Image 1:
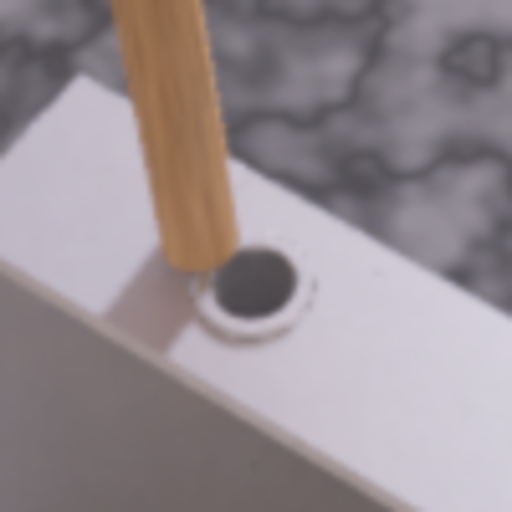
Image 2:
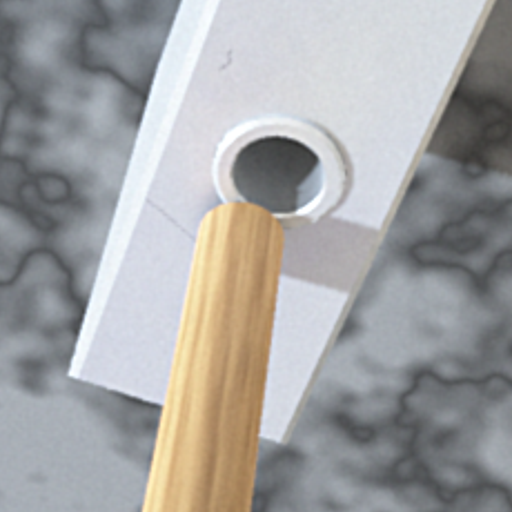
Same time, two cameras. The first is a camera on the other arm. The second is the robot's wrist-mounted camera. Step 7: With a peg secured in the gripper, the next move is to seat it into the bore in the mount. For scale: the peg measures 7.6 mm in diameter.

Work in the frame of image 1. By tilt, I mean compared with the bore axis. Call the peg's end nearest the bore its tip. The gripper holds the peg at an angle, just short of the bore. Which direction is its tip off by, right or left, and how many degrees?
Right, 2 degrees
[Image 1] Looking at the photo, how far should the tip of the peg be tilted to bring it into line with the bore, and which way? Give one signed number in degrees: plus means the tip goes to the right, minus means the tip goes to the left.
-2°
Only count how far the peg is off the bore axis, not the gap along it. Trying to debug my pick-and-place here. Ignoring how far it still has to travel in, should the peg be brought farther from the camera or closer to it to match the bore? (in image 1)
Closer
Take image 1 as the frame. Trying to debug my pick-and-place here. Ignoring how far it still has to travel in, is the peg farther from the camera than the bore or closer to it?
Farther
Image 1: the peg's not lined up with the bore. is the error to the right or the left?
to the left
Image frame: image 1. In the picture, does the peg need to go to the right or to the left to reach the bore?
It needs to go to the right.
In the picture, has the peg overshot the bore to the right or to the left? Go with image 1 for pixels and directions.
It has overshot to the left.
